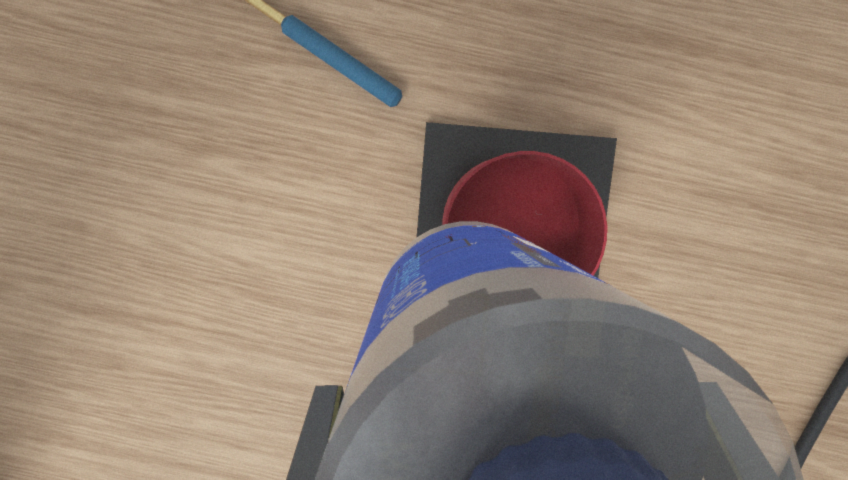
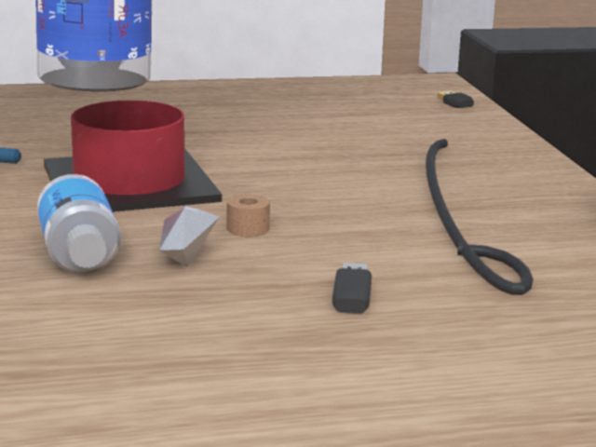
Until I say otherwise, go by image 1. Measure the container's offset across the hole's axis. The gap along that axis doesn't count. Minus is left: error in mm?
-25.1 mm
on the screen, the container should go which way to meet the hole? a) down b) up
b
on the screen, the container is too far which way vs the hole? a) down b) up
a
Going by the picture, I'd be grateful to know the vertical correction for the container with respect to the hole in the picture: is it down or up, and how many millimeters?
Up, 23.2 mm
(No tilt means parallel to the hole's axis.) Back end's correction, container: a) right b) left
b
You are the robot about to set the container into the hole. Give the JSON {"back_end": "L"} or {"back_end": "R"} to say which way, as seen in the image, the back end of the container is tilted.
{"back_end": "R"}
